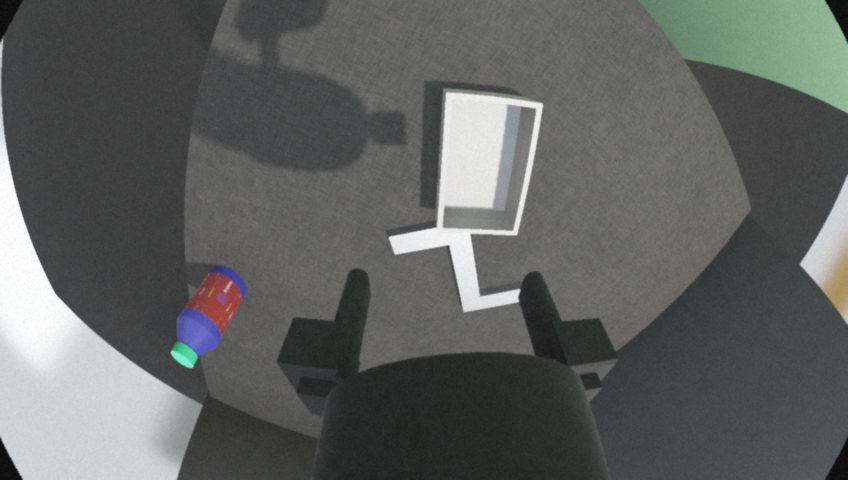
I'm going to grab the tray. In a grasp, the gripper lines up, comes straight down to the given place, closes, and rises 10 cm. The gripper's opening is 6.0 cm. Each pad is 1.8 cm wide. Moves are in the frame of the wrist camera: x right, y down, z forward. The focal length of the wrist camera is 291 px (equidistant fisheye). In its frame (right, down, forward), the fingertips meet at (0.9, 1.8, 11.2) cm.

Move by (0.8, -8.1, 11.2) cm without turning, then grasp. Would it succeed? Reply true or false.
true

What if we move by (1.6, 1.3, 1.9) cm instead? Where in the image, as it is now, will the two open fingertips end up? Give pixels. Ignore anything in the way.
(413, 306) and (537, 305)

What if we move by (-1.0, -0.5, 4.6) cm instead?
(366, 262) and (475, 265)

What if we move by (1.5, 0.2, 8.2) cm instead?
(414, 268) and (502, 269)

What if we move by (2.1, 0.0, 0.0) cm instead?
(422, 285) and (564, 284)
